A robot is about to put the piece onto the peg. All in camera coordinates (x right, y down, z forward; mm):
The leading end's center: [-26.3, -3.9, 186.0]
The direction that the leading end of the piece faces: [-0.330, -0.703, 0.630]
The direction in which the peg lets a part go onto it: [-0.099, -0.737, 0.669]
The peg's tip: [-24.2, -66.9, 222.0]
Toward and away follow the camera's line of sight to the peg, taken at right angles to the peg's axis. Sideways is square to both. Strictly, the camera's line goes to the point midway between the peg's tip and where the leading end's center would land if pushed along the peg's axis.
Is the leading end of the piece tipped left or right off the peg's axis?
Left
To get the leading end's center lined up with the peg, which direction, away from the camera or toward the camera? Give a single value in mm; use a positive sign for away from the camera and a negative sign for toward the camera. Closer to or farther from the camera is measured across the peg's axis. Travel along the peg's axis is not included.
-16.4
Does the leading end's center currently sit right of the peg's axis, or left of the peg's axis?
Left
